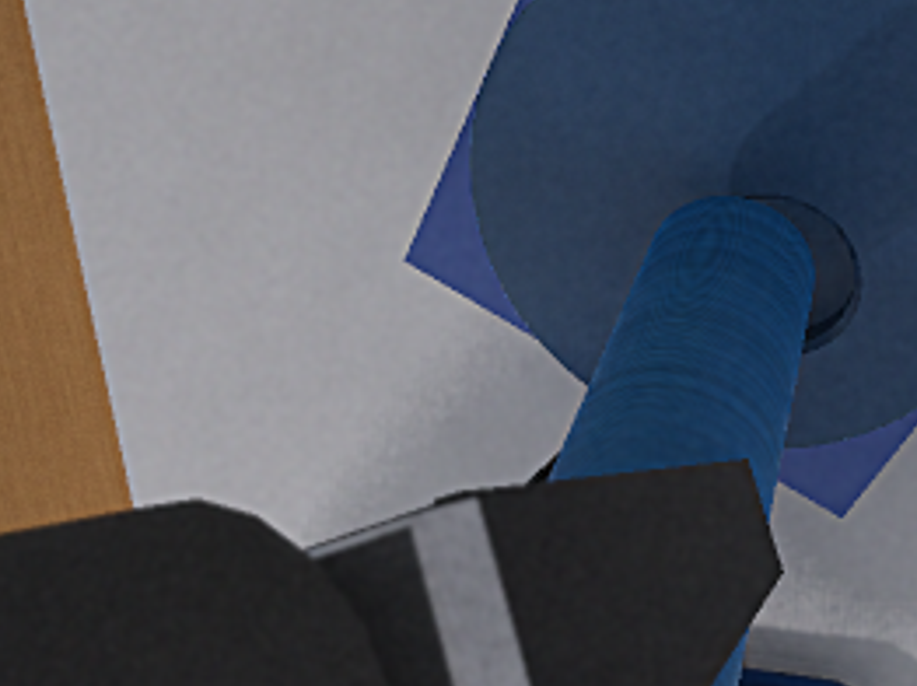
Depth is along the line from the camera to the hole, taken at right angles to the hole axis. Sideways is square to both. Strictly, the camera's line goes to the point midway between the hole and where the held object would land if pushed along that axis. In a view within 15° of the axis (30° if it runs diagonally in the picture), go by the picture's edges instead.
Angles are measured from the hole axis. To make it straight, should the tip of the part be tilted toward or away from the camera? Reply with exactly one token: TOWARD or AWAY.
AWAY
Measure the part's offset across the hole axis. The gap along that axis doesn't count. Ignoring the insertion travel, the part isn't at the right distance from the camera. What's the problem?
It's too close to the camera.
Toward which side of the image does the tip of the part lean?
Left
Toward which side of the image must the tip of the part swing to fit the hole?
Right
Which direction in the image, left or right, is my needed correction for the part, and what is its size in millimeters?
Right, 9 mm
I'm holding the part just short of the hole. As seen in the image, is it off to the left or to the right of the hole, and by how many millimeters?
To the left, 9 mm
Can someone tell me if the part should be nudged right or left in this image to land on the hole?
It should be nudged right.
